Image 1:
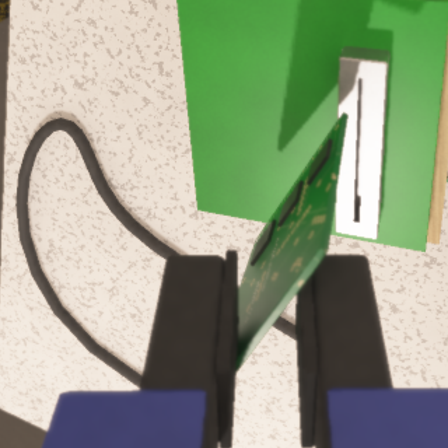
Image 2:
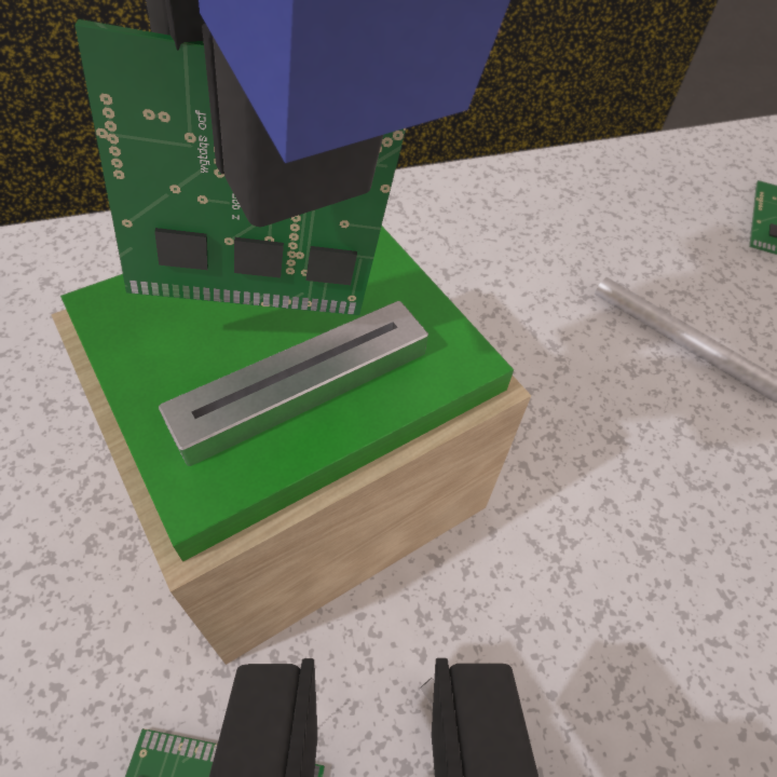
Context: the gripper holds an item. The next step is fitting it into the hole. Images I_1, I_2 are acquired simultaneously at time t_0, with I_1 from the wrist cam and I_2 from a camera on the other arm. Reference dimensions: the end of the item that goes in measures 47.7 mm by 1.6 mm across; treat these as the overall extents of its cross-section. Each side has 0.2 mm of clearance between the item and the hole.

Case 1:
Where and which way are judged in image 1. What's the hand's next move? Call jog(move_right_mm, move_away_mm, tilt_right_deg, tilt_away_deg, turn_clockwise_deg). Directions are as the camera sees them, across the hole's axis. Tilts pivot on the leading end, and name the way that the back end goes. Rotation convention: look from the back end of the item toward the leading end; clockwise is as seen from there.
jog(13.4, -7.2, -3, 9, -29)
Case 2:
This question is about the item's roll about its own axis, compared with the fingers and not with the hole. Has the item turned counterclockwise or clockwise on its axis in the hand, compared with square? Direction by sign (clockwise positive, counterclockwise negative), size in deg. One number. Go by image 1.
+29
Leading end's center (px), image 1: x=300, y=179
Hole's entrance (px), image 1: x=359, y=154
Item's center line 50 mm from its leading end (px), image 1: x=260, y=327
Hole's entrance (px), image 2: x=300, y=367
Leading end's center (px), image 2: x=247, y=302
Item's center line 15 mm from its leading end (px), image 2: x=249, y=249
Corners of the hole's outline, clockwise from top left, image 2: x=191, y=411, x=393, y=321, x=398, y=327, x=195, y=419
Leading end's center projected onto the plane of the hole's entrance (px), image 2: x=252, y=329
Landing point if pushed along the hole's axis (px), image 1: x=307, y=159
